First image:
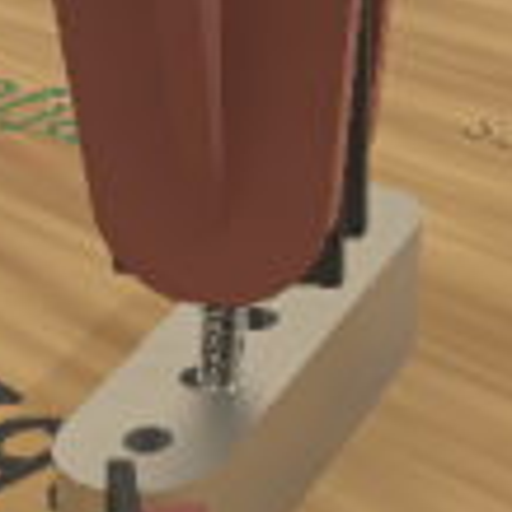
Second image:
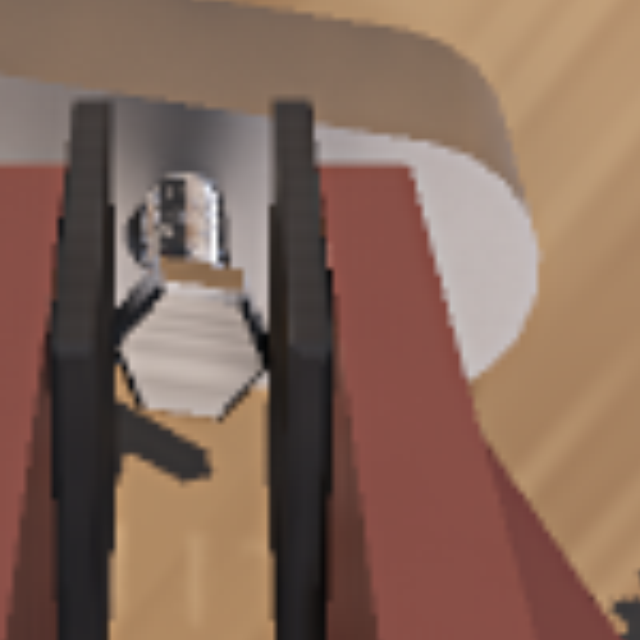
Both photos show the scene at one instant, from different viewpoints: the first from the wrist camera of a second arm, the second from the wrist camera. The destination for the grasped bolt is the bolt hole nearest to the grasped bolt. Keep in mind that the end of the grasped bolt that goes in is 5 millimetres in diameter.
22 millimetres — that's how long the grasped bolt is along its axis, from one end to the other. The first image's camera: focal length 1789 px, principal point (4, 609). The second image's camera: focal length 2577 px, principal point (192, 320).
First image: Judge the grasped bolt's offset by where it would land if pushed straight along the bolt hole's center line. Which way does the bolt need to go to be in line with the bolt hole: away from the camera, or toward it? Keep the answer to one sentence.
It needs to go away from the camera.
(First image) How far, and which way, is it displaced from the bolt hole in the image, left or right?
1.7 mm right
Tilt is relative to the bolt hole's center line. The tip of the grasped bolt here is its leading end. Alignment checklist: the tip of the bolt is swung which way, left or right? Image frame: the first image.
left
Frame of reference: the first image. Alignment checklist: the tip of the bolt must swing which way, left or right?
right
